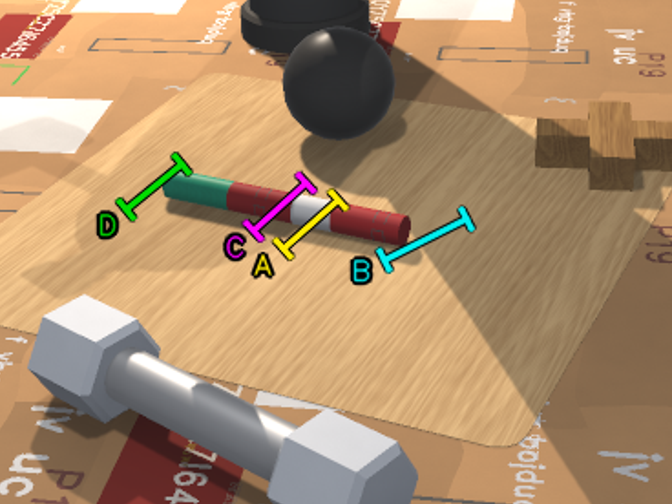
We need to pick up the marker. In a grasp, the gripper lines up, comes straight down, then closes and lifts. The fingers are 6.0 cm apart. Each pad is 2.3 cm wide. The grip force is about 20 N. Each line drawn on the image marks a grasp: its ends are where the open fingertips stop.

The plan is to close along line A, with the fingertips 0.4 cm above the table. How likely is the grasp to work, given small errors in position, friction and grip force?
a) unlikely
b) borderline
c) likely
c
